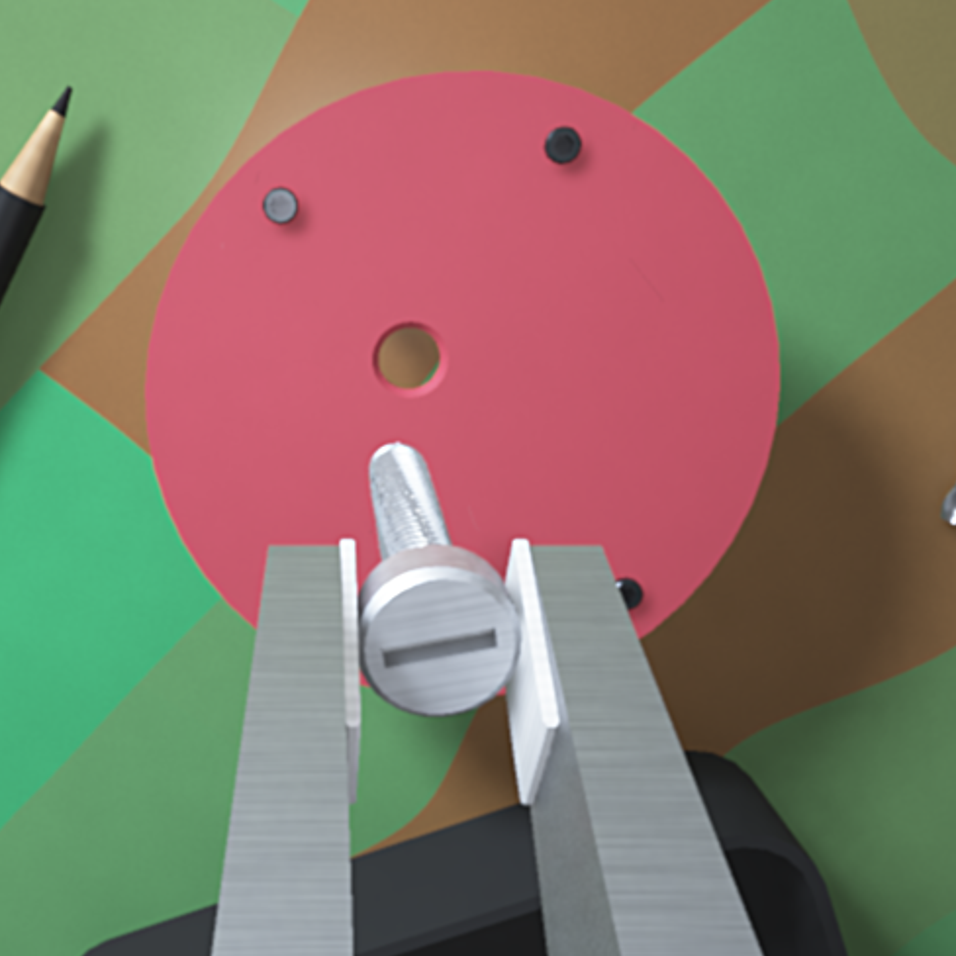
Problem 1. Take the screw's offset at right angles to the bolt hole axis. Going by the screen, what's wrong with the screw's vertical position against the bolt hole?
It's low
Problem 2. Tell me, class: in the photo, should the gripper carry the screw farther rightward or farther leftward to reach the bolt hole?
It should carry it farther rightward.
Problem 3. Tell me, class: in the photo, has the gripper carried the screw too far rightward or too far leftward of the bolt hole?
It has carried it too far leftward.
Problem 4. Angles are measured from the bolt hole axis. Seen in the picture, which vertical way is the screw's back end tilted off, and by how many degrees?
Down, 5°
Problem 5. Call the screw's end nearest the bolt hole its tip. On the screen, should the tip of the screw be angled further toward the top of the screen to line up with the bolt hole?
No
